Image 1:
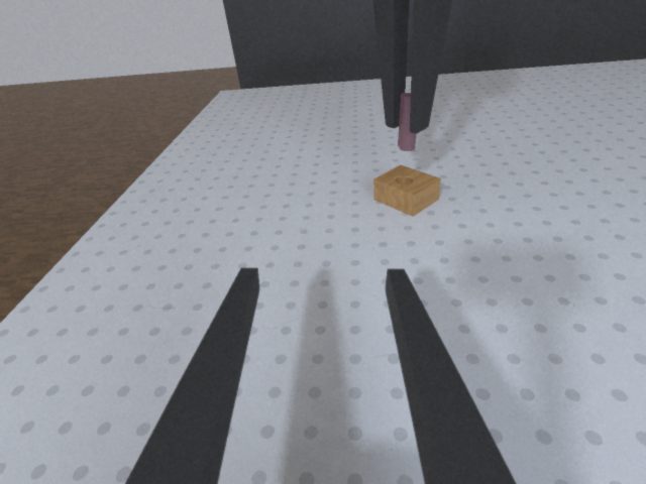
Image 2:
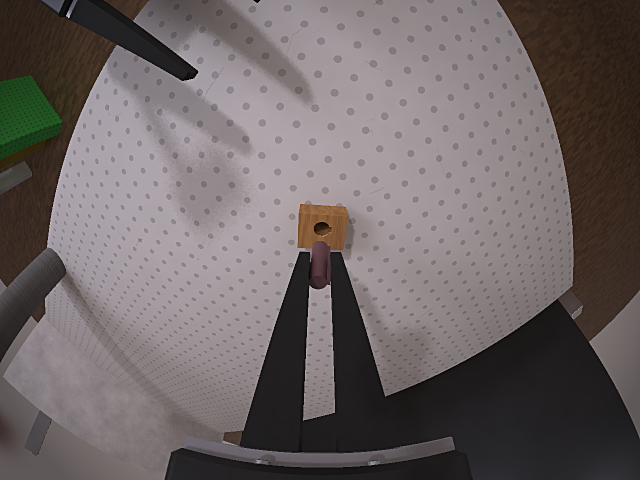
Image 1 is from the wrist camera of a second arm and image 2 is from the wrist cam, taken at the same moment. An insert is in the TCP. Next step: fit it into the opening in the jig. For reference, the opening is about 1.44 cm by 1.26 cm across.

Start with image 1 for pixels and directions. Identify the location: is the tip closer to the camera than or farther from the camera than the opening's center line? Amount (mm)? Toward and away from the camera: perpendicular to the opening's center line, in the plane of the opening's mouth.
0.5 mm closer
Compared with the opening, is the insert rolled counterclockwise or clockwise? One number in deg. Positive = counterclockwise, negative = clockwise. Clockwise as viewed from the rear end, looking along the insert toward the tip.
+3.6
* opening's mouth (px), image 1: [404, 180]
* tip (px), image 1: [407, 148]
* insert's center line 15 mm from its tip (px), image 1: [408, 127]
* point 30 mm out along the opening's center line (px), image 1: [405, 142]
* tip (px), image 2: [320, 247]
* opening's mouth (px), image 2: [321, 229]
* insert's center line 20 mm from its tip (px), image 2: [319, 265]
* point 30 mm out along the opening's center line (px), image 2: [321, 250]
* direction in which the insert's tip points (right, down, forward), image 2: [0.03, -0.53, 0.85]
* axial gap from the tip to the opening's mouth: 25.6 mm
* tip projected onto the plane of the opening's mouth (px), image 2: [320, 229]
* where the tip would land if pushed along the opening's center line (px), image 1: [405, 180]
